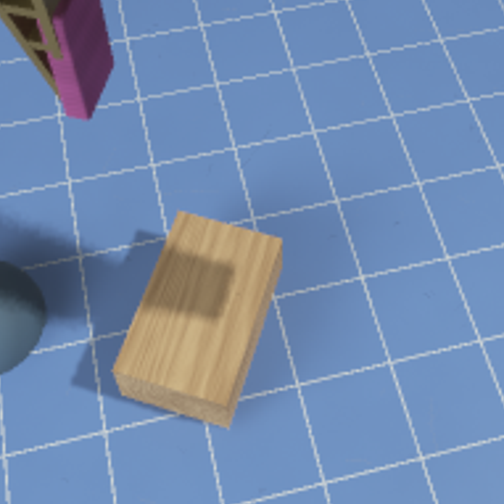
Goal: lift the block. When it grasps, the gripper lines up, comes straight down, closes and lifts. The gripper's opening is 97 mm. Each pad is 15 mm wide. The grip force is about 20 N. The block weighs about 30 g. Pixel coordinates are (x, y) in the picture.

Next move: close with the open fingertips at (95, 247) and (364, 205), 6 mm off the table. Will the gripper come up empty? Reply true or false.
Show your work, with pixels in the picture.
Way in: clear.
The fingers overlap it by 17 mm from their tips.
They meet a corner or a slope.
That's too steep for friction to hold.
Answer: true
